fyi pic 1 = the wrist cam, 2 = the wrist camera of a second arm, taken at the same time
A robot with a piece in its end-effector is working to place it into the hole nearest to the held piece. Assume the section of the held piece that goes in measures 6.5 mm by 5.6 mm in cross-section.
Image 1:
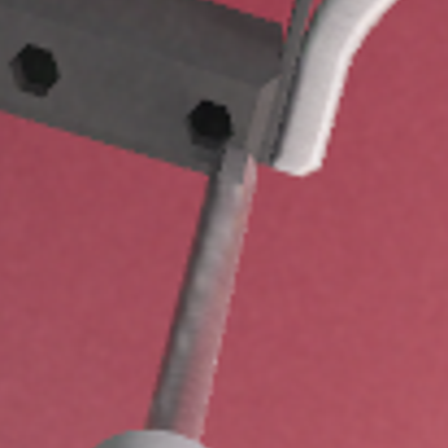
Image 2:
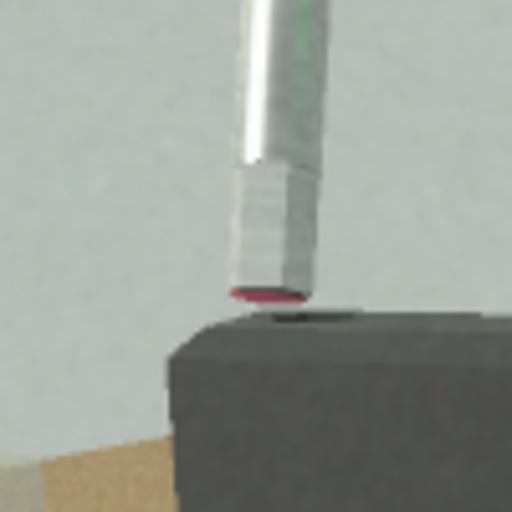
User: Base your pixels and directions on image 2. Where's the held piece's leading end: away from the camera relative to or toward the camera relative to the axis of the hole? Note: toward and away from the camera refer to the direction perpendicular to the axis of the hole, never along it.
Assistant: away

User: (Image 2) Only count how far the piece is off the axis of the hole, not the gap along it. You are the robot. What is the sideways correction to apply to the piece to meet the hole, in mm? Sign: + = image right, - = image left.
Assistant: +3 mm

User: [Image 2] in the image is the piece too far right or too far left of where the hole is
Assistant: too far left

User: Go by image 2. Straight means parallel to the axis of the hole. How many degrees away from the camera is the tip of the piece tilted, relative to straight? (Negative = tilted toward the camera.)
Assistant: -16°

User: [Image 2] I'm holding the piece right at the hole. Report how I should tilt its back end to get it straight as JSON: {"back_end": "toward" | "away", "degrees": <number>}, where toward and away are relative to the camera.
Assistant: {"back_end": "toward", "degrees": 16}

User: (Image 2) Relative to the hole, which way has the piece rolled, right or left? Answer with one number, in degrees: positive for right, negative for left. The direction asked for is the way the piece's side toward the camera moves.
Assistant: 5

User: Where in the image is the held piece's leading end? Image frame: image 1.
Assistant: (235, 165)

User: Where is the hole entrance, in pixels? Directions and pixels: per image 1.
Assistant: (209, 125)

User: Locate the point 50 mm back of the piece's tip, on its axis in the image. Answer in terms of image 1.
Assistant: (185, 375)

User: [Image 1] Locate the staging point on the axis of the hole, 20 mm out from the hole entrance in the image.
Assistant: (201, 154)

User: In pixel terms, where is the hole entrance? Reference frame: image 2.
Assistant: (316, 317)

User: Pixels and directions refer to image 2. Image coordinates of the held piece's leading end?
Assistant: (269, 298)

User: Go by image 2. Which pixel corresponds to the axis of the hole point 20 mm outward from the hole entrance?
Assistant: (301, 42)

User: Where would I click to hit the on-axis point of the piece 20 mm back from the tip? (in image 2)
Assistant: (284, 45)

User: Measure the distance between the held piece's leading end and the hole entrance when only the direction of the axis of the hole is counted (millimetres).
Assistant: 1 mm

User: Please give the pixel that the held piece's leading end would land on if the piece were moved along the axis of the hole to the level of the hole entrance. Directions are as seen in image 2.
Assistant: (270, 310)

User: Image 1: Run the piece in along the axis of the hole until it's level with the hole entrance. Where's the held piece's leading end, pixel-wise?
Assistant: (235, 164)

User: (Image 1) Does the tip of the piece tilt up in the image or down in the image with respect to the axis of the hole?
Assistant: up

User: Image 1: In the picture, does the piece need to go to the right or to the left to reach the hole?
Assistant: It needs to go to the left.
